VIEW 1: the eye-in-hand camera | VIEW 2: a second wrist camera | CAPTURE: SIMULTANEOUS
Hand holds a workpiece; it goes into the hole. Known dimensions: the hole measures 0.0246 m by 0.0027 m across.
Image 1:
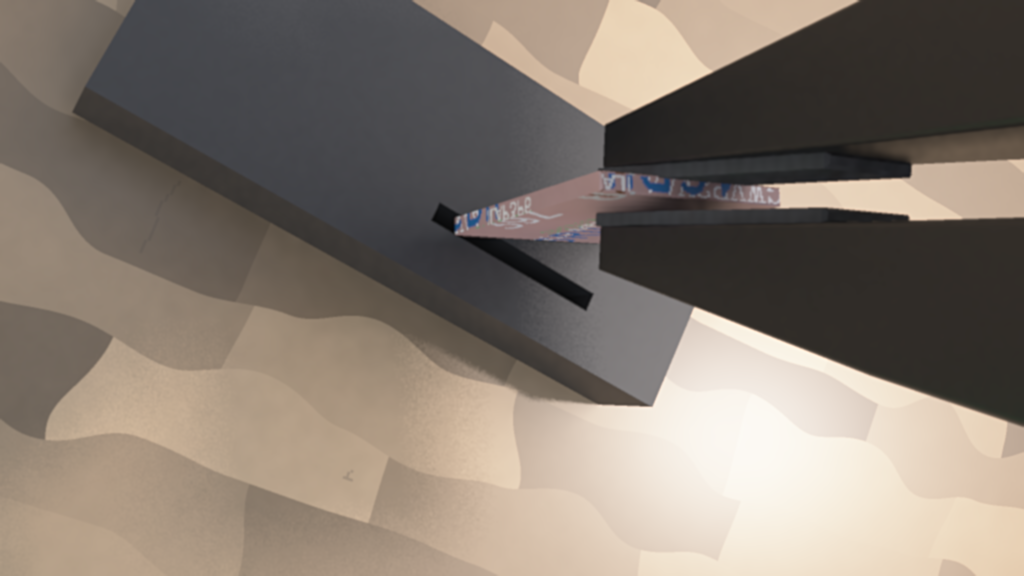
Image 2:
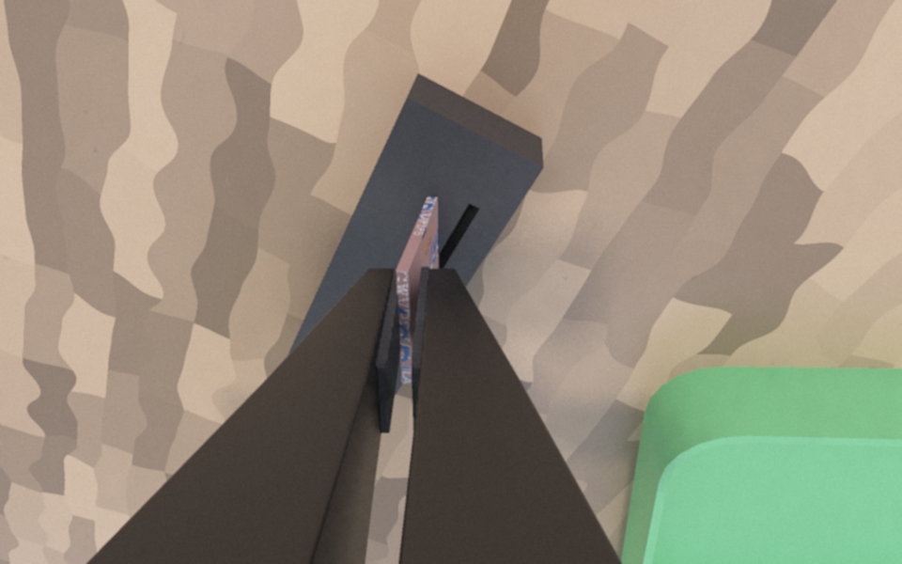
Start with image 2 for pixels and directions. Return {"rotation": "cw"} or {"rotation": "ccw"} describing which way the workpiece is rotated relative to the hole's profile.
{"rotation": "ccw"}

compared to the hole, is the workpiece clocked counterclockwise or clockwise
counterclockwise

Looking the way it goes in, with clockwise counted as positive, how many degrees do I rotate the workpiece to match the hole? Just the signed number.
+27

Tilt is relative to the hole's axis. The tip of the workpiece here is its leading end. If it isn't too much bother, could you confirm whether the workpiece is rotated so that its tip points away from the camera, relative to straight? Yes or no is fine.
Yes

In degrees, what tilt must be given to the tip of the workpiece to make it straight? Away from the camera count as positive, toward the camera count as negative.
-5°

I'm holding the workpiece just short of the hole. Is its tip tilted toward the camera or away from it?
Away from the camera.

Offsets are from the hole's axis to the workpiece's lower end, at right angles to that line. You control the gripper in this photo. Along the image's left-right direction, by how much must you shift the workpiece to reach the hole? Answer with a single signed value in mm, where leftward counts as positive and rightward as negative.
-3 mm

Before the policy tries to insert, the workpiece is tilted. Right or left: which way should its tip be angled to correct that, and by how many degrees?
Left, 3 degrees

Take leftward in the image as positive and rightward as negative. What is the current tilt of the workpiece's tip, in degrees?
-3°

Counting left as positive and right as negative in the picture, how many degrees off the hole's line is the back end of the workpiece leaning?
3°

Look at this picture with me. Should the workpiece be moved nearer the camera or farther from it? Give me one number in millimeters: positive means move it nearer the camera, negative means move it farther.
-1 mm

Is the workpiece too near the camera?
Yes
